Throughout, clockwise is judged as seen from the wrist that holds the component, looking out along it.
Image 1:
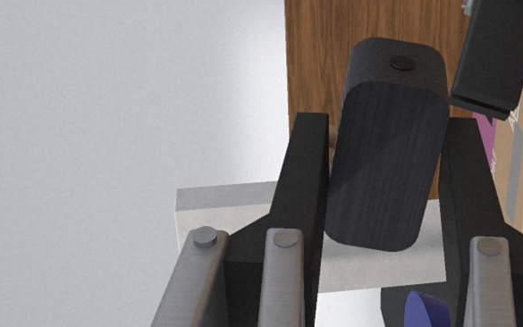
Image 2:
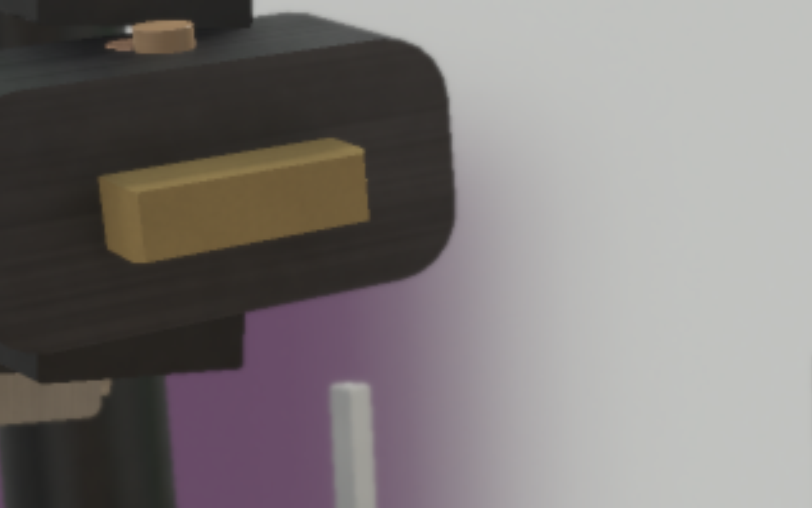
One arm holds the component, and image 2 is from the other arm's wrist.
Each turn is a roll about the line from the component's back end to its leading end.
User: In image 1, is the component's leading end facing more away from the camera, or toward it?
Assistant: away

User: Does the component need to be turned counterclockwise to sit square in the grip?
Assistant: yes

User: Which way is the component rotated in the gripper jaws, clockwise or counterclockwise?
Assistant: clockwise
